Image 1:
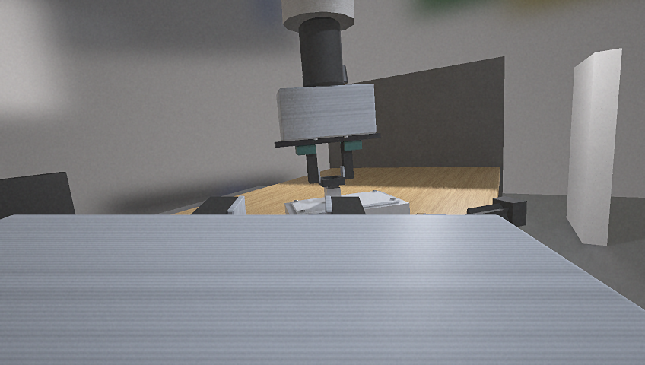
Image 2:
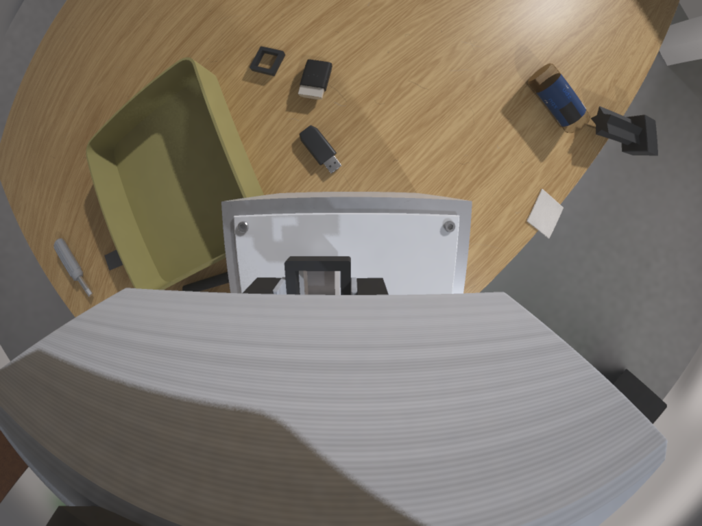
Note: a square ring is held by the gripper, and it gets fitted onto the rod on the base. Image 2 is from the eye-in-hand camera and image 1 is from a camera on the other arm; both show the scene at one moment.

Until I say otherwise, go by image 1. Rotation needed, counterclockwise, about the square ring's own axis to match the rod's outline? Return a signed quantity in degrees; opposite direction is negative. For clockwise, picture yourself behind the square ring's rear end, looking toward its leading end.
0

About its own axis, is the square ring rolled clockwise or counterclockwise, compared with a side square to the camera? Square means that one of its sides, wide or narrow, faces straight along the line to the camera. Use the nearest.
counterclockwise

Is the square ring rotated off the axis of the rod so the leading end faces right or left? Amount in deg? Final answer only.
0°
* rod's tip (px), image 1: (331, 185)
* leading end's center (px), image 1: (331, 184)
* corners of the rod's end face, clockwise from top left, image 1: (325, 185), (335, 184), (338, 185), (328, 187)
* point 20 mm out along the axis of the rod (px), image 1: (330, 168)
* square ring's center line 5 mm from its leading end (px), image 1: (331, 180)
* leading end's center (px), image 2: (320, 285)
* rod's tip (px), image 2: (321, 283)
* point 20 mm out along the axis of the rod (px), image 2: (315, 301)
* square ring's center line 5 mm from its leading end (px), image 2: (319, 289)
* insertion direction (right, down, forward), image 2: [0.00, -0.27, 0.96]
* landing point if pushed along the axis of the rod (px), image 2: (320, 284)
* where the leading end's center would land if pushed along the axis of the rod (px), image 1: (331, 185)

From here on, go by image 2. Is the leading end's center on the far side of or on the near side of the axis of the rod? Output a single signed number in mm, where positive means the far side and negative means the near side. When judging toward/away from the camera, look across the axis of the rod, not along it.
+0.5
